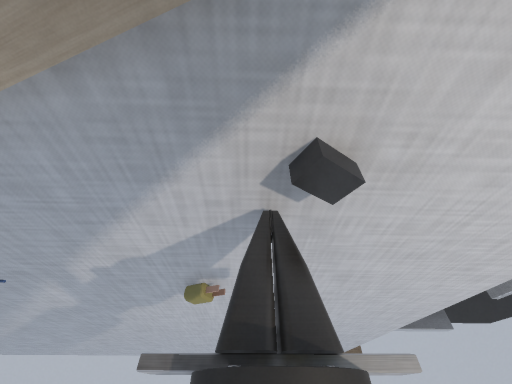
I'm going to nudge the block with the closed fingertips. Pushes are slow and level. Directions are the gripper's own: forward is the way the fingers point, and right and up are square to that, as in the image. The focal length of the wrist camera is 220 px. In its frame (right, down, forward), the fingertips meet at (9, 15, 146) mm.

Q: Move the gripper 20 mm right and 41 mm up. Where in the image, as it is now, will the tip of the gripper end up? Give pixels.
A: (312, 168)

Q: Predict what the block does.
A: It slides, and turns clockwise by about 20° (seen from above).
